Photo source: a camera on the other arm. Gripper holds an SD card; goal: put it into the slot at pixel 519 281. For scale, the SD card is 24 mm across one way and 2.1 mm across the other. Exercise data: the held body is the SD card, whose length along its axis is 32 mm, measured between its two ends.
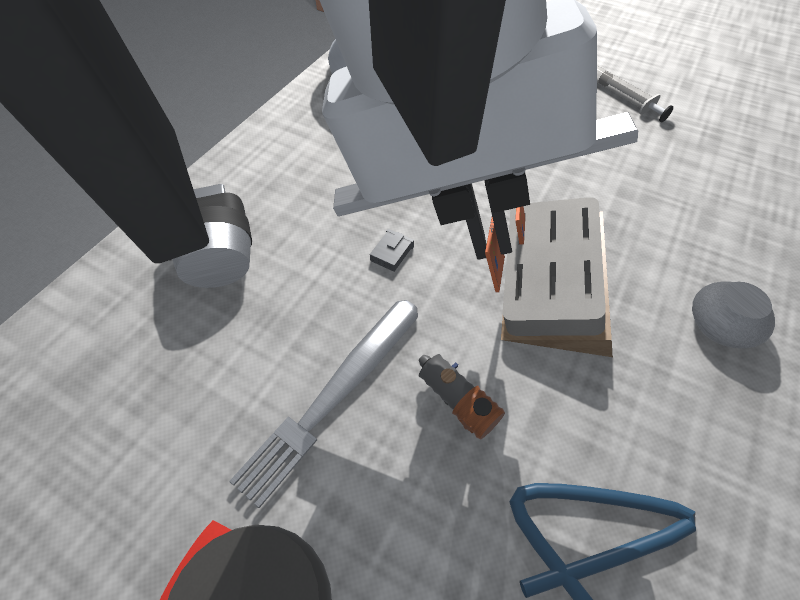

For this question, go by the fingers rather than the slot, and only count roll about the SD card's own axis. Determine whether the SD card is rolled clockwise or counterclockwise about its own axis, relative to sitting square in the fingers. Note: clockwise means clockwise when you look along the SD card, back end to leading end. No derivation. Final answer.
clockwise
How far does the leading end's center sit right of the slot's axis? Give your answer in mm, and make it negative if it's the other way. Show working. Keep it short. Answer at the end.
Leading end at (500, 274), slot at (519, 281)
Gap along the axis ≈ 9.8 mm
Pushed straight in, it lands at (502, 285)
Its miss has a component of 16.5 px left
Scale that way ≈ 1.87 px/mm
Offset = 16.5 / 1.87 = 8.8 mm
So: -8.8
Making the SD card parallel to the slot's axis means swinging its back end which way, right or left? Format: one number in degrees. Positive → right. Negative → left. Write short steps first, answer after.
Leading end at (500, 274)
30 mm back along its center line: (491, 236)
If it were straight, that would be at (491, 236)
The difference has a component of 0.0 px left
At about 2.1 px/mm, that's 0.0 / 2.1 = 0.0 mm
Its back end leans asin(0.0 / 30) = 0° that way
So: 0
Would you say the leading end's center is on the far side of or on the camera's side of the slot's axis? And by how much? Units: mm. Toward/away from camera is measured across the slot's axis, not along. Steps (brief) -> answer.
Leading end at (500, 274), slot at (519, 281)
Gap along the axis ≈ 9.8 mm
Pushed straight in, it lands at (502, 285)
Its miss has a component of 0.2 px towards the camera
Scale that way ≈ 1.44 px/mm
Offset = 0.2 / 1.44 = 0.1 mm
So: camera's side, 0.1 mm
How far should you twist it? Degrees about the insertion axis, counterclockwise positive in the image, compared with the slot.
+3
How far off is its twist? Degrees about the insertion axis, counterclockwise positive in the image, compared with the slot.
-3
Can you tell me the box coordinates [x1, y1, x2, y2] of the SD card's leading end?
[495, 257, 504, 292]
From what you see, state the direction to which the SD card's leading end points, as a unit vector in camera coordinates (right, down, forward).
[0.30, 0.58, 0.76]
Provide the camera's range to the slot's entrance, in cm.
27.3 cm
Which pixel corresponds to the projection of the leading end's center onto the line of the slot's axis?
(516, 270)
